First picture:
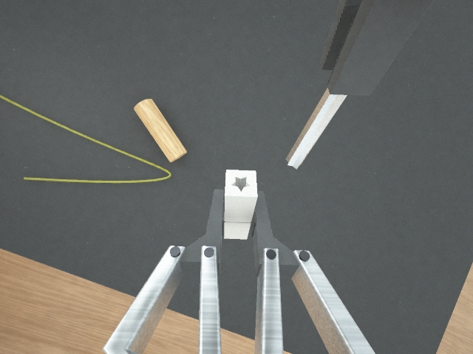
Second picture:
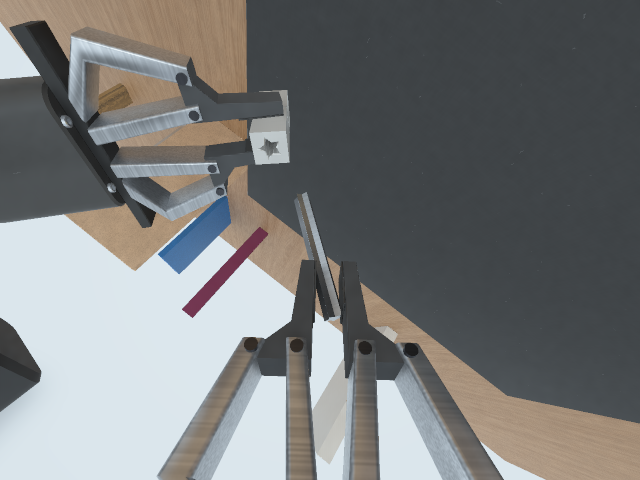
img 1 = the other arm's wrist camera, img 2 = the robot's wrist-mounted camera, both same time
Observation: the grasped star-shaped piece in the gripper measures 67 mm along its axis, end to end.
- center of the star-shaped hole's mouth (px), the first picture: (241, 182)
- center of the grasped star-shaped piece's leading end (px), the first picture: (292, 163)
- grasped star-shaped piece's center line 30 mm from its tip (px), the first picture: (323, 114)
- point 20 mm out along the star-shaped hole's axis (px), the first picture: (244, 155)
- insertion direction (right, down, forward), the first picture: [-0.04, 0.62, 0.78]
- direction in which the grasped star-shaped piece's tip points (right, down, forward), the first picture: [-0.28, 0.72, 0.64]
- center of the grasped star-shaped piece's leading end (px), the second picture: (301, 197)
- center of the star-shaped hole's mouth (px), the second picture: (270, 148)
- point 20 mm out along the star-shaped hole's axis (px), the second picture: (267, 171)
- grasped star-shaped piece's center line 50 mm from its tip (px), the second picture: (324, 281)
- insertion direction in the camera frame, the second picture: [-0.06, -0.71, 0.70]
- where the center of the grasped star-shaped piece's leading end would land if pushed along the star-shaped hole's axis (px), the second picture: (301, 195)
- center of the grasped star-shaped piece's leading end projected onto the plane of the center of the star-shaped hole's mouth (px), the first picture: (291, 165)

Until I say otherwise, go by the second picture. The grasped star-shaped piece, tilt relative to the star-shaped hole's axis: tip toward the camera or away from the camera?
toward

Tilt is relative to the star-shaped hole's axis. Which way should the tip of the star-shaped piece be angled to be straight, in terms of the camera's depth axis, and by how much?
Away from the camera, 13.0°

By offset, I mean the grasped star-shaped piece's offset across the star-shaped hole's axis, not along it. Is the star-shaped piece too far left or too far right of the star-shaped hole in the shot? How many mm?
Right, 16 mm

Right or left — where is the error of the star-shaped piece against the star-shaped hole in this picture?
Right

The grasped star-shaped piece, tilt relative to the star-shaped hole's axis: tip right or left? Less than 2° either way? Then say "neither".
left

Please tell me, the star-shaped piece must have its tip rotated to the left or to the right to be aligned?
To the right.

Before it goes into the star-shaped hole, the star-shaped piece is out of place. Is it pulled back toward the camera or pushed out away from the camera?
Pushed out

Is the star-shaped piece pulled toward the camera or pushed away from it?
pushed

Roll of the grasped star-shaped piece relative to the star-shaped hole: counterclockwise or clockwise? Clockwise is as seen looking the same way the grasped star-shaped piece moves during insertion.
counterclockwise

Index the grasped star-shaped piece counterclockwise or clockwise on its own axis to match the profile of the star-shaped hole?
clockwise
